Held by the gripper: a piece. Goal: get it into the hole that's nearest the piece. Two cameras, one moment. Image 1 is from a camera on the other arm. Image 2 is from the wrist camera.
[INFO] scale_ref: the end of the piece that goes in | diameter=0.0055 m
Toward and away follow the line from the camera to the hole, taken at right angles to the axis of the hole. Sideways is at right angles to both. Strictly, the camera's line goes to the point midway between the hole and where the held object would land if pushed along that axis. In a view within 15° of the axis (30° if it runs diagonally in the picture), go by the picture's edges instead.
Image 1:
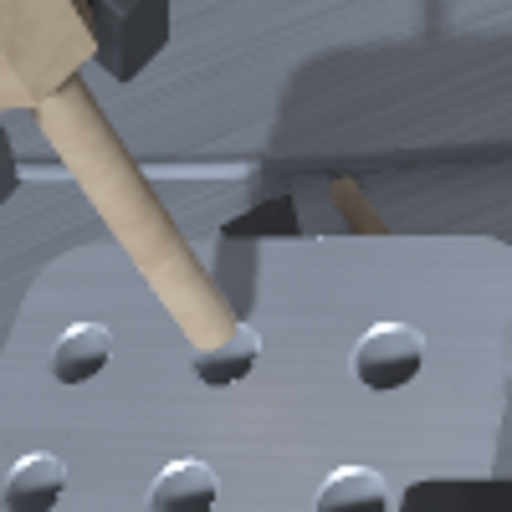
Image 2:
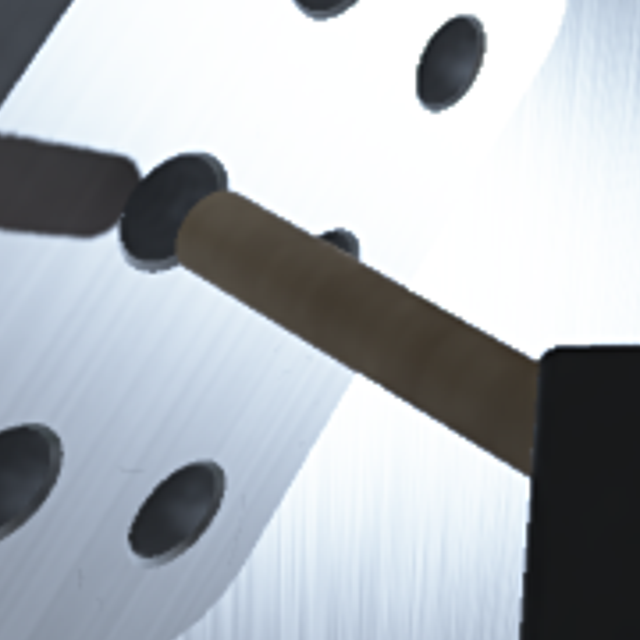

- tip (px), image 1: (213, 328)
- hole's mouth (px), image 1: (224, 354)
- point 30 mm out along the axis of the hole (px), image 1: (100, 177)
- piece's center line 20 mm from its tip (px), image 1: (133, 211)
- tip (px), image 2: (213, 231)
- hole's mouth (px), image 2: (176, 212)
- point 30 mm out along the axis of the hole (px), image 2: (551, 435)
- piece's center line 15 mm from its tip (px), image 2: (394, 337)
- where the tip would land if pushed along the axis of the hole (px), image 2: (170, 205)
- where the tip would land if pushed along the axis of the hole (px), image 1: (227, 348)

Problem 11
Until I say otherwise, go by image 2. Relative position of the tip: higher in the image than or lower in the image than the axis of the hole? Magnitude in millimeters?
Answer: higher, 0.2 mm

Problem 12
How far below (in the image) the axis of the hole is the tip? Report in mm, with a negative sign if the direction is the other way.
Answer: -0.2

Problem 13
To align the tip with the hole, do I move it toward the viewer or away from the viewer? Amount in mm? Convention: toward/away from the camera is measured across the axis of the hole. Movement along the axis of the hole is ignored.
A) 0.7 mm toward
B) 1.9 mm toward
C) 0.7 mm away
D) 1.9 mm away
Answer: C

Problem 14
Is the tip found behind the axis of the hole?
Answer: no
